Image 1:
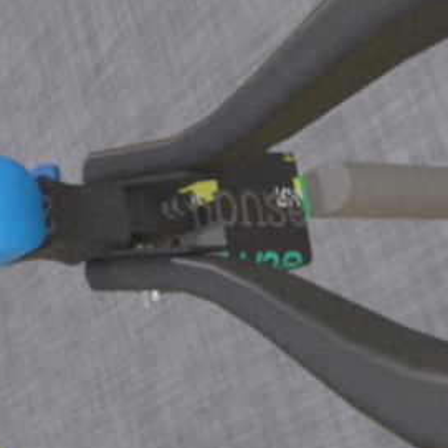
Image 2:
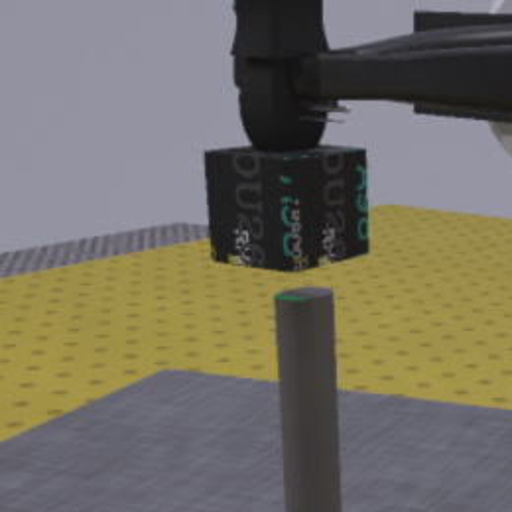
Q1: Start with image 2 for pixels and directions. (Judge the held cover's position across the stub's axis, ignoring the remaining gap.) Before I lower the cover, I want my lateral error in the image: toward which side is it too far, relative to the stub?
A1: The left.
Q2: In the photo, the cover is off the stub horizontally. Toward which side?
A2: The left side
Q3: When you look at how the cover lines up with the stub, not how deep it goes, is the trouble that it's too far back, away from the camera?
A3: No
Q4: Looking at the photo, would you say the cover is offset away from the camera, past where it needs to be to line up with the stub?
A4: No
